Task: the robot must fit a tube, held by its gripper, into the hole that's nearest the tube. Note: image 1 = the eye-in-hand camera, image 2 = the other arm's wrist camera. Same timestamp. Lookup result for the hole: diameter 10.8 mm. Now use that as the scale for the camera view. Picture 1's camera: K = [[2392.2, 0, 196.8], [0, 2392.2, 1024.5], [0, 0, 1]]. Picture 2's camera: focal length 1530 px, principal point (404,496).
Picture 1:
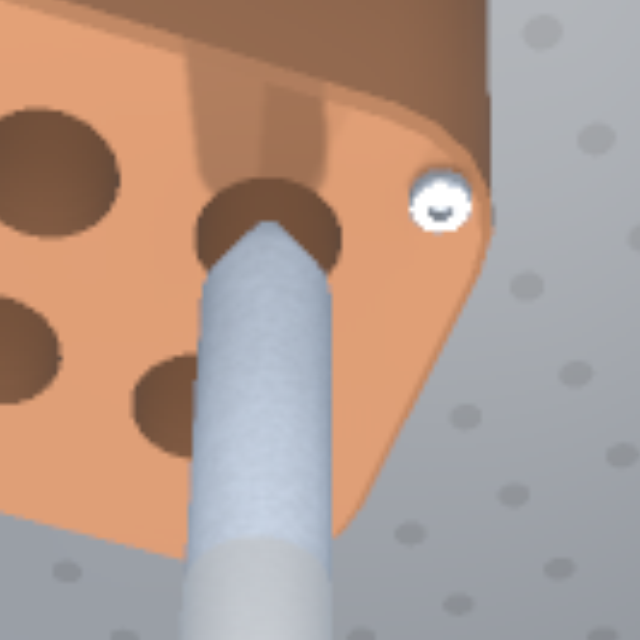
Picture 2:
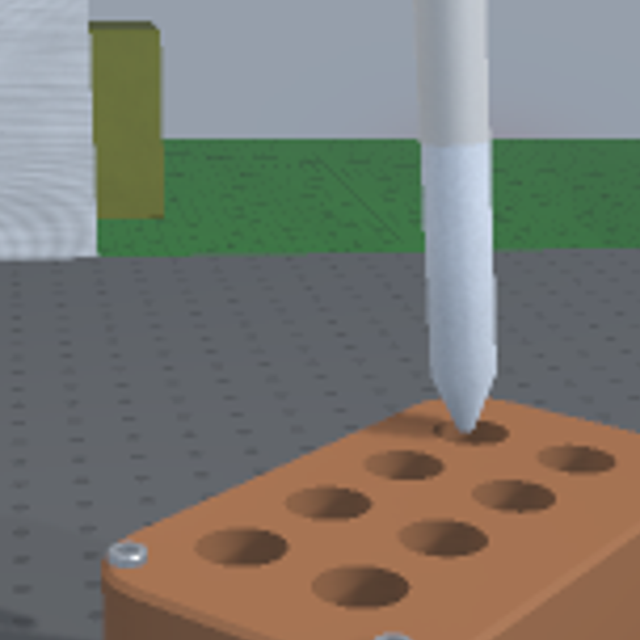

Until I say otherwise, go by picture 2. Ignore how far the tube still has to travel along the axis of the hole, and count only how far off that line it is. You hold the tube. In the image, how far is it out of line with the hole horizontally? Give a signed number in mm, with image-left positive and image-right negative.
+0.7 mm
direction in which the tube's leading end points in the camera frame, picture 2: [0.05, 0.94, 0.34]
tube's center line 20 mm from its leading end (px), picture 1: (263,401)
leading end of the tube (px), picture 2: (465,429)
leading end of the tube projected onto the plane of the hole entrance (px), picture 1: (268,232)

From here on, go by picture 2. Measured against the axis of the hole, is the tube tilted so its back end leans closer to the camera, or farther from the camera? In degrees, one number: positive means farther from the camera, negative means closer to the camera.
2

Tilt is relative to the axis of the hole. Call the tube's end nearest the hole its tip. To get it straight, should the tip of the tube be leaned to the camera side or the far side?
Lean it 2° to the far side.

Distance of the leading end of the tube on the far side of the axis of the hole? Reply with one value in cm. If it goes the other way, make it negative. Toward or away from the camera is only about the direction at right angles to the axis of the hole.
0.02

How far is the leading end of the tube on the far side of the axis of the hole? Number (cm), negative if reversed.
0.02
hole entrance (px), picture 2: (470,431)

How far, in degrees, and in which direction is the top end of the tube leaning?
5° to the left
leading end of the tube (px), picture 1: (268,234)
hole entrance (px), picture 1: (267,240)
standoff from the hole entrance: 0.03 cm
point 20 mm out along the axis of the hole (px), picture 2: (478,293)
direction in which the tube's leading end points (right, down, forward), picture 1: [0.04, -0.77, 0.64]
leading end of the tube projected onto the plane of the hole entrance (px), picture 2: (465,431)

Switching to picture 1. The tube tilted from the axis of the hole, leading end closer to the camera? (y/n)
no
